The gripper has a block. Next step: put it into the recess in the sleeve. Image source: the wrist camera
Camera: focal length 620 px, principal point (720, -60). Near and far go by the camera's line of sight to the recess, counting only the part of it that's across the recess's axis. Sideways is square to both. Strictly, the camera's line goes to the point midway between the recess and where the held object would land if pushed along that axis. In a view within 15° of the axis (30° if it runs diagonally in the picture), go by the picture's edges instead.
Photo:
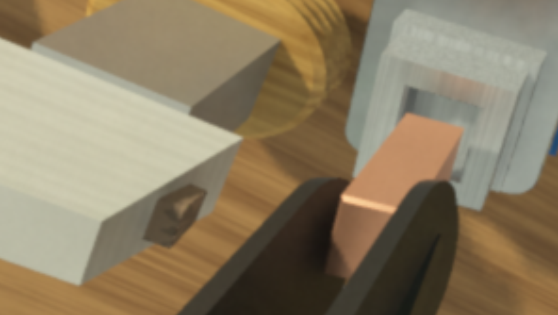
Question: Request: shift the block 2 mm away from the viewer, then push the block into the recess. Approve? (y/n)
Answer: No. Swing the block's tail end 5° away from the viewer, pivoting on its tip. Then make that move, and push it straight in.

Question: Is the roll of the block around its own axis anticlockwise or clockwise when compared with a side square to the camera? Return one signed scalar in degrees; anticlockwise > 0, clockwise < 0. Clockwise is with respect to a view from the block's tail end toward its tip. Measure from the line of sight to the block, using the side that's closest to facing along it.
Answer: 15

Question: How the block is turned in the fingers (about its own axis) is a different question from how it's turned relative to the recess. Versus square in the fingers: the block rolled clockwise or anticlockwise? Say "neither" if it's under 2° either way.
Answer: Clockwise
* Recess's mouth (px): (433, 135)
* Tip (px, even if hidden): (427, 151)
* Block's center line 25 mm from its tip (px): (367, 244)
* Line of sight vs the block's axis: 38°
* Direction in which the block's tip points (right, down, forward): [-0.07, -0.26, 0.96]
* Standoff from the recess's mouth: 6 mm
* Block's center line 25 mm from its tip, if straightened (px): (362, 253)
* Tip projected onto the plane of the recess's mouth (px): (440, 131)
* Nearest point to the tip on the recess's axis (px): (420, 155)
